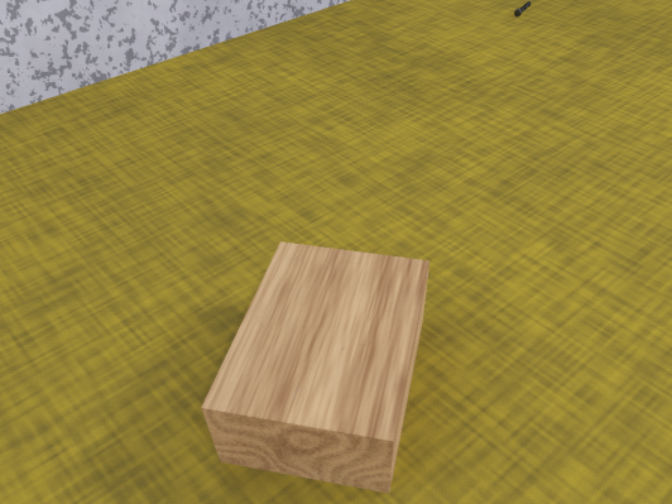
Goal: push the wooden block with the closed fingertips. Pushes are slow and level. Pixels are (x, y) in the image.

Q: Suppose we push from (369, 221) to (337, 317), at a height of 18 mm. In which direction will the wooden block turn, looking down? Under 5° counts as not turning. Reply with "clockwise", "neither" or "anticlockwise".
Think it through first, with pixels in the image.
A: In the image, it goes mostly down.
The center of mass is at (330, 356). Projected to the push's height, it's at (329, 344).
The push's line passes through the center of mass.
Pushing down, through the center of mass, slides it with almost no turn.
Answer: neither
